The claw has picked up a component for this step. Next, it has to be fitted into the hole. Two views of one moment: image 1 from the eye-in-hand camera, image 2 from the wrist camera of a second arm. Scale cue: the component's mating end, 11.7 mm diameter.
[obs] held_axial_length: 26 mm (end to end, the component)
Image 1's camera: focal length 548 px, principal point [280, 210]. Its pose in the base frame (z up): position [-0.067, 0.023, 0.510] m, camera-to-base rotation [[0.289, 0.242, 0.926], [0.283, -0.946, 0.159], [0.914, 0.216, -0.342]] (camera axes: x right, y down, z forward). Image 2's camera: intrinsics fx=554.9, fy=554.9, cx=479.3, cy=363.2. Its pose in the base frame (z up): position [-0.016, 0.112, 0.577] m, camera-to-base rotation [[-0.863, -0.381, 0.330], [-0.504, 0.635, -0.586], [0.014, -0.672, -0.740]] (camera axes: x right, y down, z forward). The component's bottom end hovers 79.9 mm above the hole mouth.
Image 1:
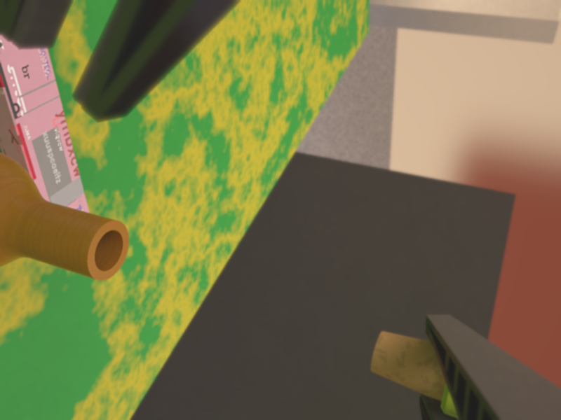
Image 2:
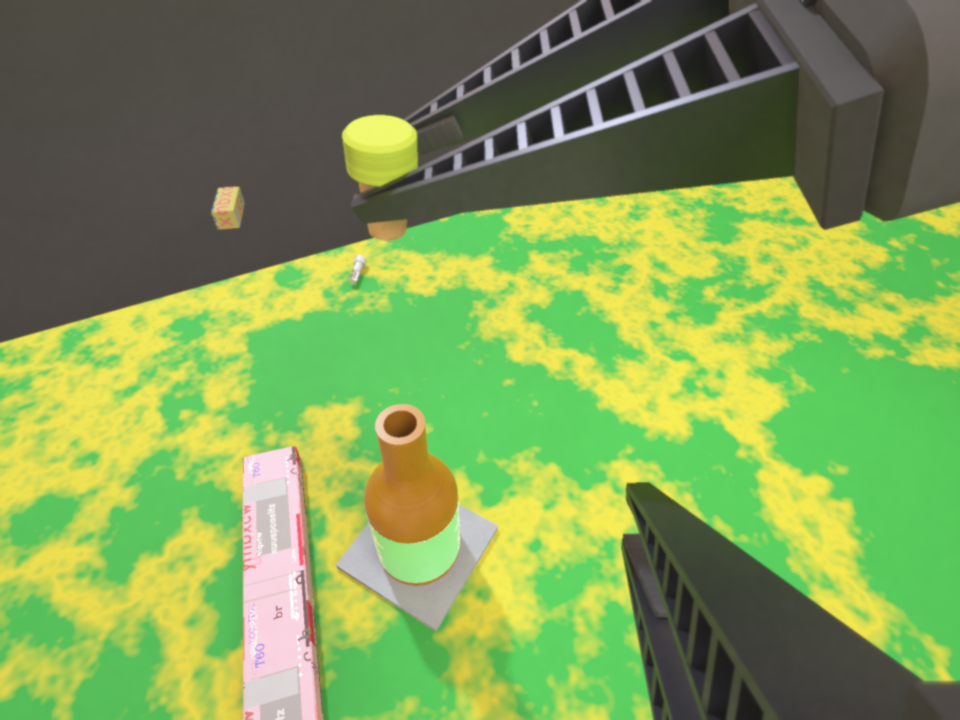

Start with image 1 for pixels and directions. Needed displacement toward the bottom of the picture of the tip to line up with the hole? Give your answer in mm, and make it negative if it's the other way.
-4.6
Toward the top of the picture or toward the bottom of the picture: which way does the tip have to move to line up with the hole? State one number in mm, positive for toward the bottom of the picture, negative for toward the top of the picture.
-4.6
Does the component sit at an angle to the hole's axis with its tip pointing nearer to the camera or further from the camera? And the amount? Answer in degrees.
2° further
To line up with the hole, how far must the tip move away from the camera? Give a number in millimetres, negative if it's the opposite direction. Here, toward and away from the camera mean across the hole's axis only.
1.8
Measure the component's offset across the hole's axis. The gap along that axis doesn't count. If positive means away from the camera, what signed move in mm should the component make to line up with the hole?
+1.8 mm
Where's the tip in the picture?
[377, 351]
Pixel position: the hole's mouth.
[109, 250]
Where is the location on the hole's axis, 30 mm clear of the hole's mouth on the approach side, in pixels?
[200, 277]
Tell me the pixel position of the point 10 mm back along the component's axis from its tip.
[420, 365]
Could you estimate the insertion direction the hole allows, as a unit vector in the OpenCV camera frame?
[-0.91, -0.22, 0.34]
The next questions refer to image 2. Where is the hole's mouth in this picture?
[400, 423]
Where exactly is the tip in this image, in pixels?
[387, 229]
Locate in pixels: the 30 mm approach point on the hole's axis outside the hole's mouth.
[391, 368]
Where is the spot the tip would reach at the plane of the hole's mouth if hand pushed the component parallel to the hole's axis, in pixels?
[411, 417]
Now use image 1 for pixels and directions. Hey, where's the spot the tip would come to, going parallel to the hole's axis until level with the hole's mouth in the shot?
[100, 264]
